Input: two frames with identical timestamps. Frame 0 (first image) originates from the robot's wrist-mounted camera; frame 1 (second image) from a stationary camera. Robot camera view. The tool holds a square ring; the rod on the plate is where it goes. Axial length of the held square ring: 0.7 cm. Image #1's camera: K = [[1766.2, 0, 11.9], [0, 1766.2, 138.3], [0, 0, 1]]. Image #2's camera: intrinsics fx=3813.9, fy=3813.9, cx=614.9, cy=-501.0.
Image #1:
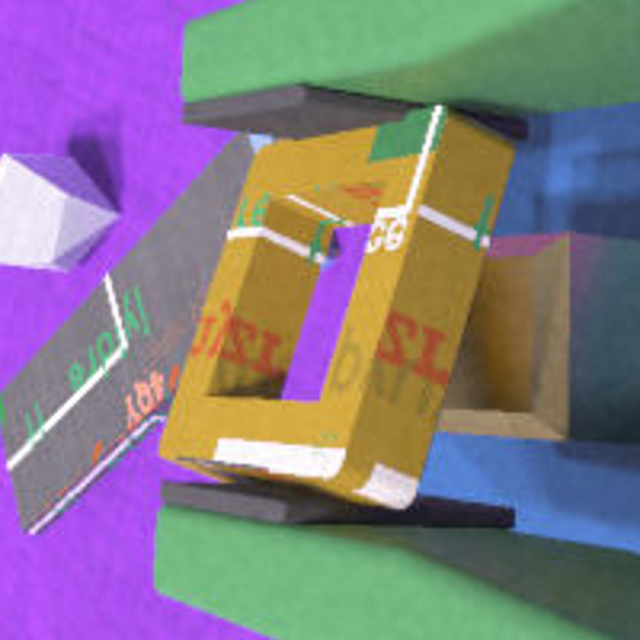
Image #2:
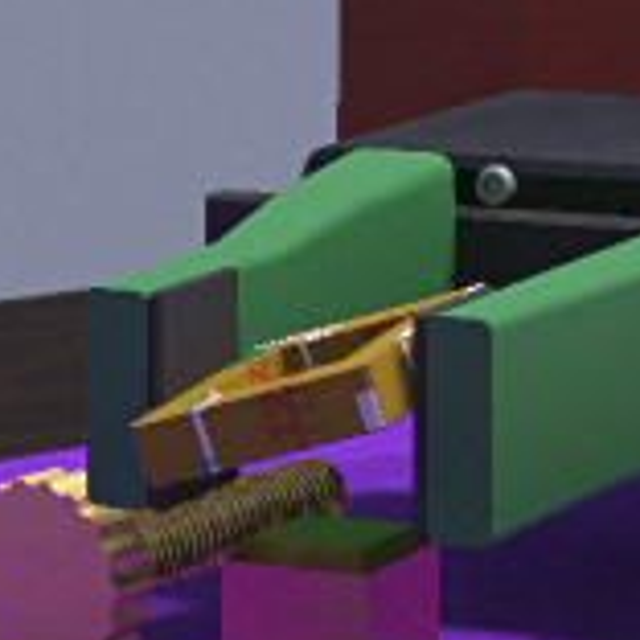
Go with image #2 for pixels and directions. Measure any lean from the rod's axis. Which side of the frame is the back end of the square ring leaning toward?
Left
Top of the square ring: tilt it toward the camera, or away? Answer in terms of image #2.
Toward
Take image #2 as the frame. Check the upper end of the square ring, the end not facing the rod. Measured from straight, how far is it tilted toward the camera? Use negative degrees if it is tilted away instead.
-2°
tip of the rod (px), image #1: x=476, y=333
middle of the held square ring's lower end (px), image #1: x=361, y=323
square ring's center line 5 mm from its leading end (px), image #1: x=310, y=300
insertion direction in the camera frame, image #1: [0.87, 0.12, 0.47]
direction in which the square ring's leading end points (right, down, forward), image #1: [0.87, 0.40, 0.29]
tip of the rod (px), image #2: x=332, y=531
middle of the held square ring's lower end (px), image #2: x=330, y=416
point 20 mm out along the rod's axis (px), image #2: x=333, y=338
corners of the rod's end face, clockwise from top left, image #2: x=249, y=538, x=306, y=513, x=414, y=524, x=359, y=550
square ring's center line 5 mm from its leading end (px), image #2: x=315, y=370
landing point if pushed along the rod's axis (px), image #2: x=330, y=532
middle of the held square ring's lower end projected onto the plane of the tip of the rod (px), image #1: x=472, y=333
